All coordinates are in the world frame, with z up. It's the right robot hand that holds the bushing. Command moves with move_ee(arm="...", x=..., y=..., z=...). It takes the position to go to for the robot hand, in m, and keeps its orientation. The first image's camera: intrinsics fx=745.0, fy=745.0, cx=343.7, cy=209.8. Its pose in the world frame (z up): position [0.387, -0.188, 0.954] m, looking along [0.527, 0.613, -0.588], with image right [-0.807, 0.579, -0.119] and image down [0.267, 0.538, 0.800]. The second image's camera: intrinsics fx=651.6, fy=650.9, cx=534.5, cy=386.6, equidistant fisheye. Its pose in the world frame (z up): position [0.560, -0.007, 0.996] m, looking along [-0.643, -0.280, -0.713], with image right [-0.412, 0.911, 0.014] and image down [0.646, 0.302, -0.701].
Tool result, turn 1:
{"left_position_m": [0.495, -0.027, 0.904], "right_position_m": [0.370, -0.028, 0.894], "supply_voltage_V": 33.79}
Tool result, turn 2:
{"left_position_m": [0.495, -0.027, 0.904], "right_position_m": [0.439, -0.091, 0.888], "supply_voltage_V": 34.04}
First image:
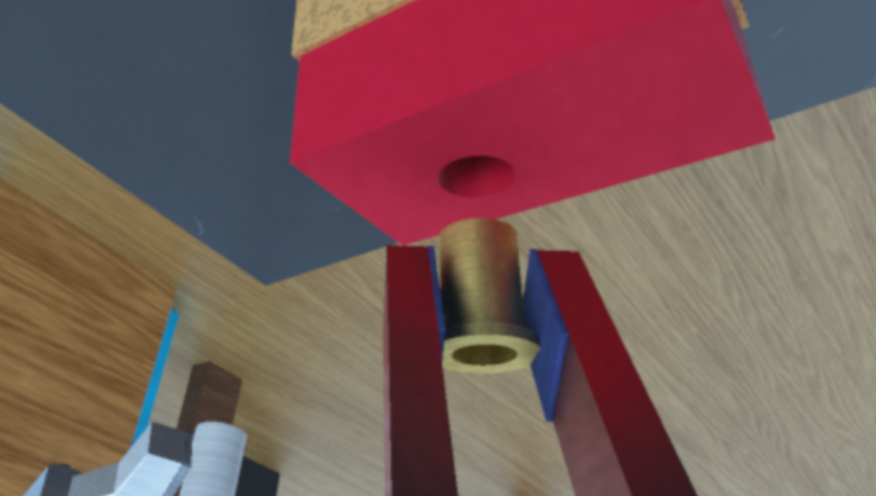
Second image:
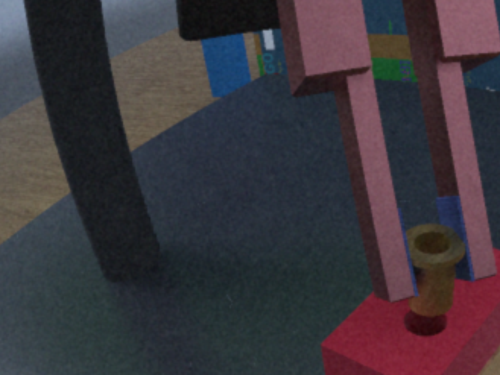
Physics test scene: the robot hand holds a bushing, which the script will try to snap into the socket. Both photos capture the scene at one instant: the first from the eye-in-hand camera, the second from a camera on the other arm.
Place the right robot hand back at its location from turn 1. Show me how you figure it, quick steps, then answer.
Now at [0.439, -0.091, 0.888]
Move by [-0.069, 0.063, 0.006]
x: 0.439 - 0.069 = 0.370
y: -0.091 + 0.063 = -0.028
z: 0.888 + 0.006 = 0.894
Final answer: move_ee(arm="right", x=0.370, y=-0.028, z=0.894)
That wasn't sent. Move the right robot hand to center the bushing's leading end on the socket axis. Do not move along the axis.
move_ee(arm="right", x=0.437, y=-0.093, z=0.888)
